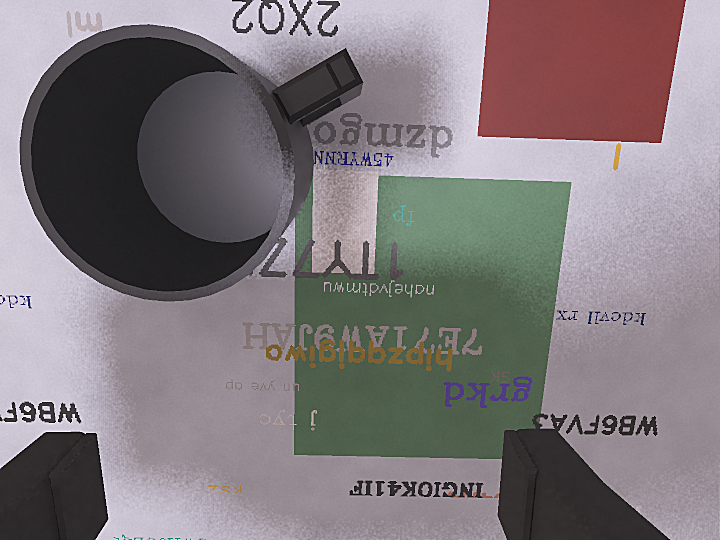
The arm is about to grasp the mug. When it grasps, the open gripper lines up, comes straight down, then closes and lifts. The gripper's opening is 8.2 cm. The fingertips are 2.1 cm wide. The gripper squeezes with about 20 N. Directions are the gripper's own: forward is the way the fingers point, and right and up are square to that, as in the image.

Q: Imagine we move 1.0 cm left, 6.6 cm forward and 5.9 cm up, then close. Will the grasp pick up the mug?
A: No
